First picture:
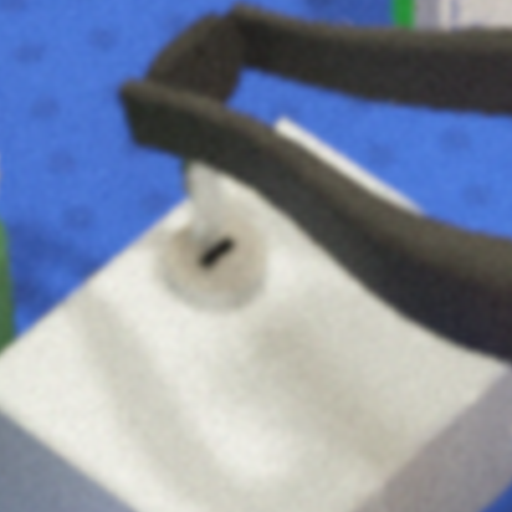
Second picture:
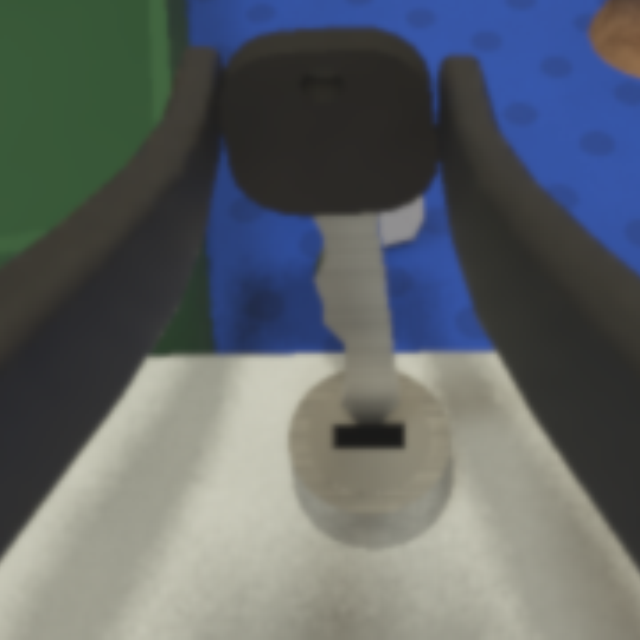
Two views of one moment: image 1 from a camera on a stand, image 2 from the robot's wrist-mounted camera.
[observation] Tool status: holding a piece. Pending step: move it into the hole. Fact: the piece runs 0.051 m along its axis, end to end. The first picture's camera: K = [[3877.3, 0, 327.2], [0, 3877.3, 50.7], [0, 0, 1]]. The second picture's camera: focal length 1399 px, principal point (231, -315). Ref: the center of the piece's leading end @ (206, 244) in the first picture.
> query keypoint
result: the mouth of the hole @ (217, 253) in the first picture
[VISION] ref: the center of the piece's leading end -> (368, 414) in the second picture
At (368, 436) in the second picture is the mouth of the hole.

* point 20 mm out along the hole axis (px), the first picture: (213, 173)
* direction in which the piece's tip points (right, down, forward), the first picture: [0.04, 0.68, 0.73]
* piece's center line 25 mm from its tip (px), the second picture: (345, 242)
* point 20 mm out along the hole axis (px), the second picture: (354, 303)
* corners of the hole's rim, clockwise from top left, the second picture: (332, 424), (405, 423), (406, 449), (331, 449)
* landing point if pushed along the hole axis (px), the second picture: (368, 416)
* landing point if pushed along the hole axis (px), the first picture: (206, 245)
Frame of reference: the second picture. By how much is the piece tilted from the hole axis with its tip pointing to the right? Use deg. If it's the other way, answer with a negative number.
1
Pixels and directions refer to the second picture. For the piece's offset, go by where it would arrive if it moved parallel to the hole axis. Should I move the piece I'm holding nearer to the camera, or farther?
I should move it nearer.
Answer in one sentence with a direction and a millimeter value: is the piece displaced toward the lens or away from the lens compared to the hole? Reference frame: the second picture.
It is displaced 2 mm away from the lens.
